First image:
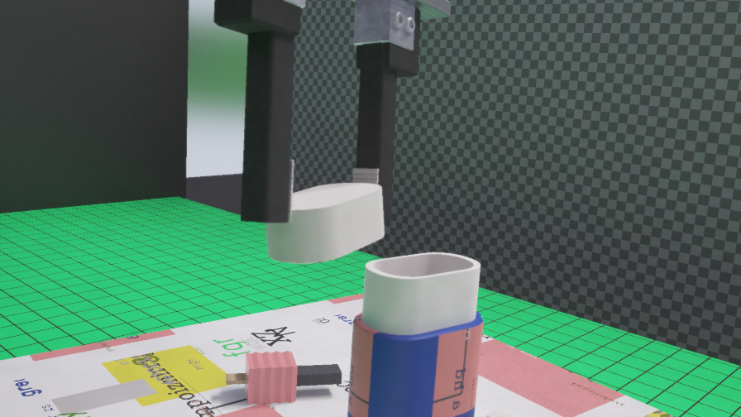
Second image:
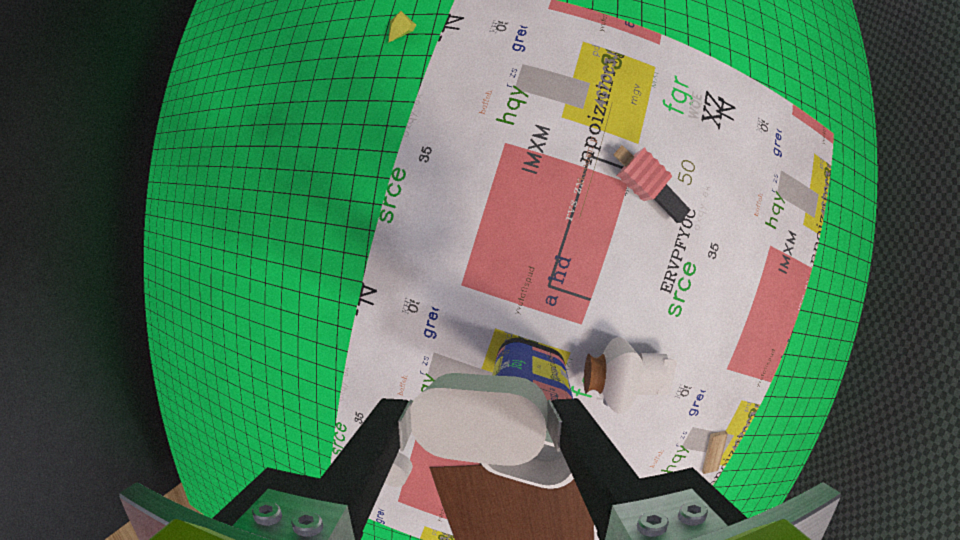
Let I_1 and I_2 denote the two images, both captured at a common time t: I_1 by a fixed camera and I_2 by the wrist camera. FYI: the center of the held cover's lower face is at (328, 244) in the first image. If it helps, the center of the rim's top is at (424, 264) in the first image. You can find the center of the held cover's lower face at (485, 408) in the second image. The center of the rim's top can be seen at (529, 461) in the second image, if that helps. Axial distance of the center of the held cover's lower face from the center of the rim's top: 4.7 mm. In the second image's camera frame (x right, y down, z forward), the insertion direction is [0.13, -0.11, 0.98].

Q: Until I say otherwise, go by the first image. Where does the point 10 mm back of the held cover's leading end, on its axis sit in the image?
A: (326, 215)
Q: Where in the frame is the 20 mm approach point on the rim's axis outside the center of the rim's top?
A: (428, 205)
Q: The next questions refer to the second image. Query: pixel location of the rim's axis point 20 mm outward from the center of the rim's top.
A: (528, 493)
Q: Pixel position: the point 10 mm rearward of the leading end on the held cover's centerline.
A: (479, 419)
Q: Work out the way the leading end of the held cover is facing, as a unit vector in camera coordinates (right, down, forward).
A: [0.21, -0.02, 0.98]
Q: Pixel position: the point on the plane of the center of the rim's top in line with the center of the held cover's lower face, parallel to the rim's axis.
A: (487, 402)
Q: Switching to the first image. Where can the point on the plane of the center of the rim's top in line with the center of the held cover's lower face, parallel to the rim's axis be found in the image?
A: (327, 258)
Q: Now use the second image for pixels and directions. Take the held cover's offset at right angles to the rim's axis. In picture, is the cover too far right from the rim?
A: No
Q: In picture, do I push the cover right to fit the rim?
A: Yes
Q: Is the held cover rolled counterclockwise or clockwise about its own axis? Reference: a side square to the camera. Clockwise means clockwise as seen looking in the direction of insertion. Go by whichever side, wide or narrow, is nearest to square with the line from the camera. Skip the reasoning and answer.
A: Counterclockwise
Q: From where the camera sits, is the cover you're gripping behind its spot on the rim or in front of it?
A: In front
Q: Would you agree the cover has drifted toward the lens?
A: Yes
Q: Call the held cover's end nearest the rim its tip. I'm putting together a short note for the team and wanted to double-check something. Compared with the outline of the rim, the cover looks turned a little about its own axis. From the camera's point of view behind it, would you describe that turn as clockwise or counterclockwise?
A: Counterclockwise
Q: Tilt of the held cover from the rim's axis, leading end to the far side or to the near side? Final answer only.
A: Far side
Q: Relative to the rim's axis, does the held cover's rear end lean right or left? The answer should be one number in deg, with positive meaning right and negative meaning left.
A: -5.0
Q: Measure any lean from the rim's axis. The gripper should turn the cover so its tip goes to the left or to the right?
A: So the tip goes to the left.
